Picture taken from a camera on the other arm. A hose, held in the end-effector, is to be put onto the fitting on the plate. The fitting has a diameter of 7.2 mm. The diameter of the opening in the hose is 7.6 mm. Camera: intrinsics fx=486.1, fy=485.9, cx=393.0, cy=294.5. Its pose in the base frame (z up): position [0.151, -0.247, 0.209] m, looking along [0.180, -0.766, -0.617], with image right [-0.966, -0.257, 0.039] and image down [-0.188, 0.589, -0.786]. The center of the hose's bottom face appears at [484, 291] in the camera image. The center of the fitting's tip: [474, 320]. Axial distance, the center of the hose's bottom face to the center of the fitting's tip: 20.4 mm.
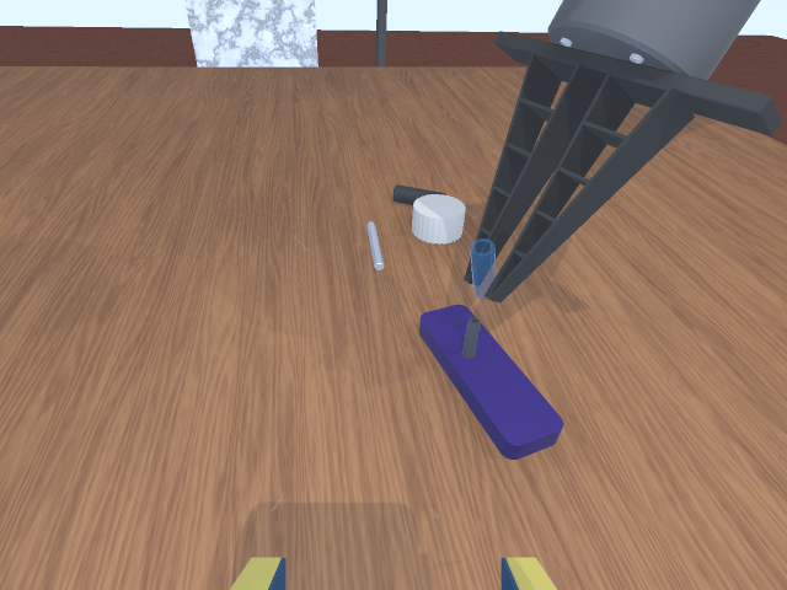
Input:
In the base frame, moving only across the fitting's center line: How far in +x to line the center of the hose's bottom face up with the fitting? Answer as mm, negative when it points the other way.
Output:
2.2

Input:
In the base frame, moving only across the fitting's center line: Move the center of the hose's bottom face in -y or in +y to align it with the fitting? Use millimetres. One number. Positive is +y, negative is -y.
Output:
-1.0

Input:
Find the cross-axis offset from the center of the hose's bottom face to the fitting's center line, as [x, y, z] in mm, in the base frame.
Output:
[2.2, -1.0, 0.0]

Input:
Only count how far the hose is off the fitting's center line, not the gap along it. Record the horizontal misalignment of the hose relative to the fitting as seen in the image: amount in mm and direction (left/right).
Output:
2.2 mm right

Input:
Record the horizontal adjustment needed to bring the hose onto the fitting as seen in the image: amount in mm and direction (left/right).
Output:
2.2 mm left

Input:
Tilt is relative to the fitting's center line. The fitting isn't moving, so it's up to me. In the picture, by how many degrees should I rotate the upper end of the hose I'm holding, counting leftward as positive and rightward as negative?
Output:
-9°

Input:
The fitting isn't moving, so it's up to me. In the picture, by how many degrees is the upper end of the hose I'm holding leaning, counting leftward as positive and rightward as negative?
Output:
9°

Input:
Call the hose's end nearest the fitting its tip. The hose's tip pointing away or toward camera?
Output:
away

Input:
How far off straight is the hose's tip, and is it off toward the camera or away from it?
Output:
15°, away from the camera

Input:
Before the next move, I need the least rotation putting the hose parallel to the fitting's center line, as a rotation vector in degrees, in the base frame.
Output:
[15, -9, 0]

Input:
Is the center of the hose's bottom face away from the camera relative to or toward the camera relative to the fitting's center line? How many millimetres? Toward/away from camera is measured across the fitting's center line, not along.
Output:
toward, 1.0 mm

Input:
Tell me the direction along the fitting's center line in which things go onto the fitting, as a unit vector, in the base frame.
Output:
[0.00, 0.00, -1.00]

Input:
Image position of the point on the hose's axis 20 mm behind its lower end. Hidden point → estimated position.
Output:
[483, 263]

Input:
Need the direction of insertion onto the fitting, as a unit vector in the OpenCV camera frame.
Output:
[-0.04, 0.79, 0.62]

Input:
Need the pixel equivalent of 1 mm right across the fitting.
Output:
2.0

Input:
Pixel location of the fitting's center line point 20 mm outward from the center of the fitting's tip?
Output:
[480, 290]

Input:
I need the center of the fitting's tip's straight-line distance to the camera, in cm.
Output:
25.6 cm

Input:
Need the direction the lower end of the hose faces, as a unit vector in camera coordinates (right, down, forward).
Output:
[0.17, 0.63, 0.76]

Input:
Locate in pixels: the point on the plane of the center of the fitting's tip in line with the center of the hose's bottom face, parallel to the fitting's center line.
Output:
[478, 322]

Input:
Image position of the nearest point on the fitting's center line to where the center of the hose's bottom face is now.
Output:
[480, 289]

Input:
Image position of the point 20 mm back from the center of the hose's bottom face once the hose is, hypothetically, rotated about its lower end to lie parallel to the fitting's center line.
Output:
[491, 257]
